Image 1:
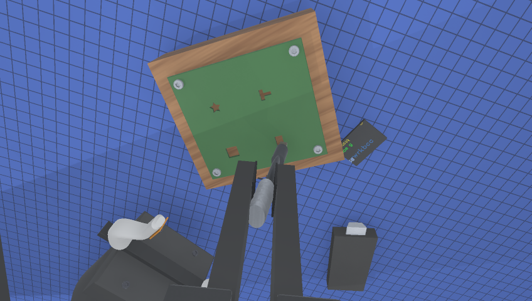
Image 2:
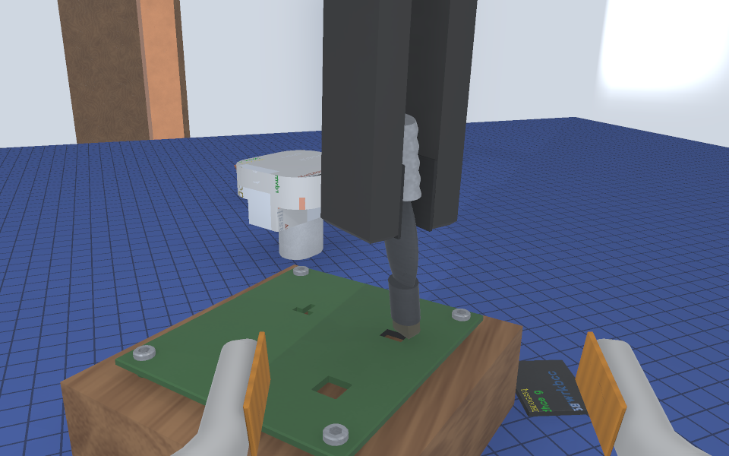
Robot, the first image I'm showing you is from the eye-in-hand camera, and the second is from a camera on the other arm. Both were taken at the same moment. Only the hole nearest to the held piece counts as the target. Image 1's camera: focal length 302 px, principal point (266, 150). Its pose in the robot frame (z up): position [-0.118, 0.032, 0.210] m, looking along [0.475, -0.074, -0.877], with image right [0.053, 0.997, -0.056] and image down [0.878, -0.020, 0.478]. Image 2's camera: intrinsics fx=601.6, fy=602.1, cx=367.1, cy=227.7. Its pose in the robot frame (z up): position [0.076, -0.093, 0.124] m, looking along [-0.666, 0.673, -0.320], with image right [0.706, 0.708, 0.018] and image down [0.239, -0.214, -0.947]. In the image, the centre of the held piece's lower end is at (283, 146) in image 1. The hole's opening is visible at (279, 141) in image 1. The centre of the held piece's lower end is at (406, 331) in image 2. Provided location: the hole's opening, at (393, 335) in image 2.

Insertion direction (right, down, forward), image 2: [-0.02, 0.95, 0.32]

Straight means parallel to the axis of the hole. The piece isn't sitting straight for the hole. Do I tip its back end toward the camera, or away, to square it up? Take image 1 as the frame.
Toward
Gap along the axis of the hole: 1.5 mm
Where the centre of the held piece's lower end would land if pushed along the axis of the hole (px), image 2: (406, 336)
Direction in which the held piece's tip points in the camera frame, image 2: [0.09, 0.88, 0.47]
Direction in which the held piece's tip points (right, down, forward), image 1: [0.24, -0.51, 0.82]
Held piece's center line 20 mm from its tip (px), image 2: (402, 275)
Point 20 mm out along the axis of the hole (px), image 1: (279, 156)
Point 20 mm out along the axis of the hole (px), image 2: (396, 273)

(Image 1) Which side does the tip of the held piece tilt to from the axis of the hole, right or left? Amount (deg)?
11° right

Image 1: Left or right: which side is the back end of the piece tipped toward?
Left

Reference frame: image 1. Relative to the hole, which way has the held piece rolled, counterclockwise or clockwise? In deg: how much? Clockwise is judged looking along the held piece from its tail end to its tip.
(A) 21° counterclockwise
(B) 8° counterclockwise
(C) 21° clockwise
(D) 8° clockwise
C

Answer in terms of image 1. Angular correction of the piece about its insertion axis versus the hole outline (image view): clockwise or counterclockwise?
counterclockwise
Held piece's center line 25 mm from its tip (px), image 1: (275, 167)

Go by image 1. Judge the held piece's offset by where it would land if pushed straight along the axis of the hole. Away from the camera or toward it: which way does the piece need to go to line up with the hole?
toward

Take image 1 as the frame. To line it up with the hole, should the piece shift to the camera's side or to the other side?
the camera's side
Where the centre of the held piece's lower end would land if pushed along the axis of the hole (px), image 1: (283, 144)

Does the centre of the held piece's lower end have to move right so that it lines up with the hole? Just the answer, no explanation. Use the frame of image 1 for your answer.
No

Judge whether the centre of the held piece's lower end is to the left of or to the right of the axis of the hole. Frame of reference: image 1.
Right
